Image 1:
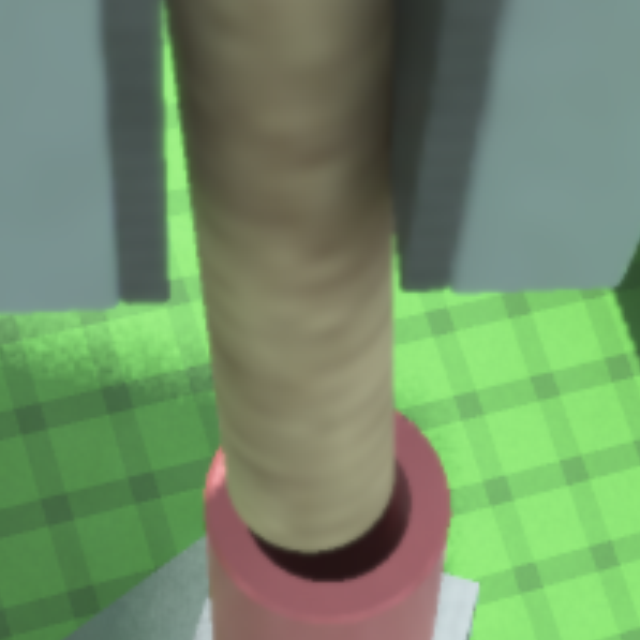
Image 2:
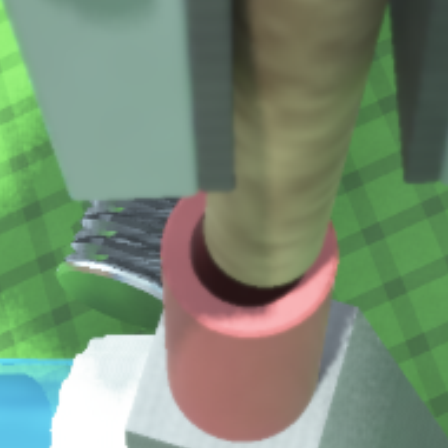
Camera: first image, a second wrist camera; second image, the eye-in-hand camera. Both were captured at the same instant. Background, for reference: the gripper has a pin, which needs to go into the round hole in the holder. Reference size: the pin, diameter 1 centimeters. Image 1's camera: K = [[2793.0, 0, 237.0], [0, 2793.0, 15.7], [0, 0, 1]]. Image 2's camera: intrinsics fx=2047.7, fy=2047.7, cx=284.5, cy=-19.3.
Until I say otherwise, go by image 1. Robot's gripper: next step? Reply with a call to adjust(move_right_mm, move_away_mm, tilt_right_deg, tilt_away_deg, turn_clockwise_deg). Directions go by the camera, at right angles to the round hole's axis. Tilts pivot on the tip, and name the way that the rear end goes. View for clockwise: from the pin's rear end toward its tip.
adjust(1.1, 0.1, 2, -2, 0)
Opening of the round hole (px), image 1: (327, 501)
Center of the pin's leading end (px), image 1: (309, 471)
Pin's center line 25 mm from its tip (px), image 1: (297, 280)
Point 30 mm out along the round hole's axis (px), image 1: (335, 295)
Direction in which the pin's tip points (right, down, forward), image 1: [0.05, 0.53, 0.85]
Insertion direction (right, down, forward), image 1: [0.01, 0.50, 0.86]
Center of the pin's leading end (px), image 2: (264, 228)
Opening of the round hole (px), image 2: (249, 249)
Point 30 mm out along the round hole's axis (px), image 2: (258, 105)
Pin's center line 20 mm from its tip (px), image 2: (280, 140)
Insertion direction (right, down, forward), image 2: [-0.04, 0.46, 0.89]
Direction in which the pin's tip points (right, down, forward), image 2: [-0.07, 0.43, 0.90]
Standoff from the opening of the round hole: 5.2 mm
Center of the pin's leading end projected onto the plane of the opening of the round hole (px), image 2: (262, 249)
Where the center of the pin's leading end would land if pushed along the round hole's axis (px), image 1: (309, 502)
